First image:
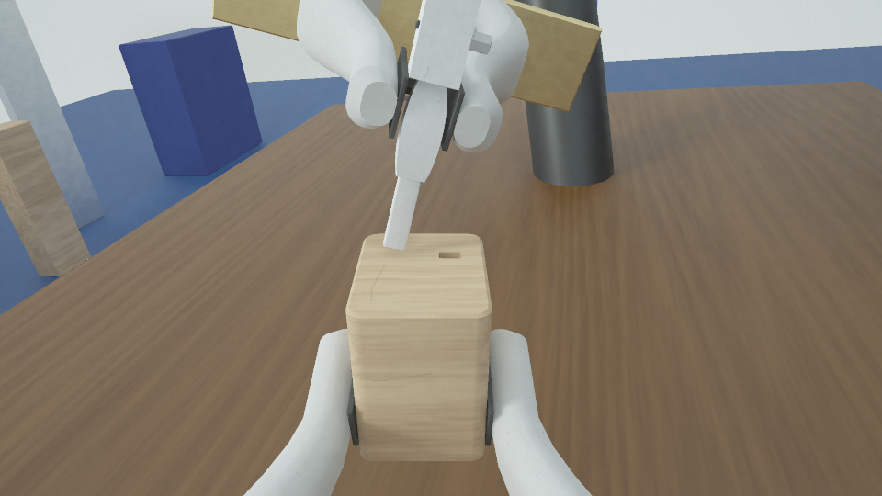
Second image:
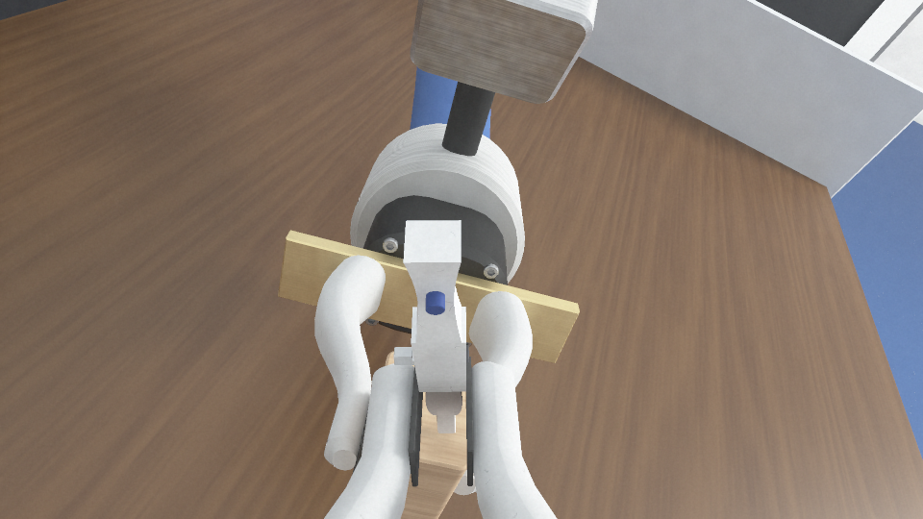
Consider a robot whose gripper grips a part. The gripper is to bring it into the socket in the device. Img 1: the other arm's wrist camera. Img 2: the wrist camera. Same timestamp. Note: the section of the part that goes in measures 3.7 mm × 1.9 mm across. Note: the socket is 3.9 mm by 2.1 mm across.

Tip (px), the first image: (393, 246)
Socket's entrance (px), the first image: (450, 255)
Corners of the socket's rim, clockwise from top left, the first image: (439, 251), (461, 251), (462, 258), (438, 258)
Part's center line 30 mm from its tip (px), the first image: (435, 67)
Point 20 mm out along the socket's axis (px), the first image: (451, 140)
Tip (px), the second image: (446, 428)
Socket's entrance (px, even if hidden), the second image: (401, 418)
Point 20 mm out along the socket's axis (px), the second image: (421, 363)
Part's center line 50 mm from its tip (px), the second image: (437, 308)
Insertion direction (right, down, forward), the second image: [-0.26, 0.70, 0.66]
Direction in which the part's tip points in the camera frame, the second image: [0.00, 0.57, 0.82]
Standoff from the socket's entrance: 1.1 mm
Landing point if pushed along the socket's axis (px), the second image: (445, 431)
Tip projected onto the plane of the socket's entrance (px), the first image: (394, 252)
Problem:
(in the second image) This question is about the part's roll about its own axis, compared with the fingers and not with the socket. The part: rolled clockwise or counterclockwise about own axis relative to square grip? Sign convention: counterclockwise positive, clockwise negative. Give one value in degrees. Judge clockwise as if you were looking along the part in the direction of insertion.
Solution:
0
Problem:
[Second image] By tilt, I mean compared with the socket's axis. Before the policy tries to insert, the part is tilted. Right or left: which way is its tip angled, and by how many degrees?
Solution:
Right, 11 degrees
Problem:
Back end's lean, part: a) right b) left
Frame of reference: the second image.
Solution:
b
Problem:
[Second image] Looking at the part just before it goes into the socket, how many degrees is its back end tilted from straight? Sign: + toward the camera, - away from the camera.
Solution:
+16°
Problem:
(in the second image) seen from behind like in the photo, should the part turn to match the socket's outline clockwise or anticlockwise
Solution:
clockwise
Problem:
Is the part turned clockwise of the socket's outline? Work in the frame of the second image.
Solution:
No.
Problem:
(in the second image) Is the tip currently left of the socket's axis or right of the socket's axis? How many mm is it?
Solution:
Right, 9.6 mm
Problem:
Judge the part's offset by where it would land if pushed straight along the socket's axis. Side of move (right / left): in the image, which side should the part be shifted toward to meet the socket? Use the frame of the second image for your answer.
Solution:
Left
